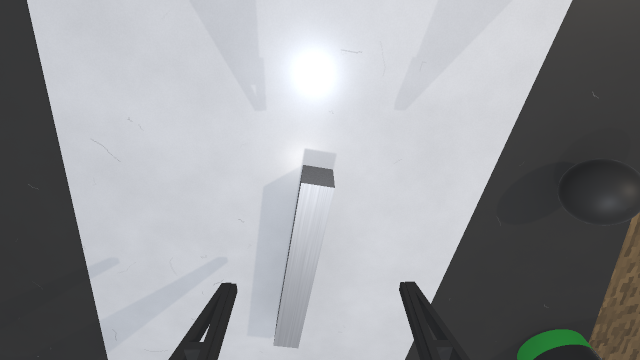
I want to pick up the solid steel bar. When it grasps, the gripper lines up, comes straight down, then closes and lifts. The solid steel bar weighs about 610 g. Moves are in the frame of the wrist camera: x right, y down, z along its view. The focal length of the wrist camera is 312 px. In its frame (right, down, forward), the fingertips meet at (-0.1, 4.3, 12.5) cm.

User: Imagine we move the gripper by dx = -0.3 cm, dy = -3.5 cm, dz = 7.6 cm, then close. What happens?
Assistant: It swings in the fingers, since they grip too far from its center of mass.
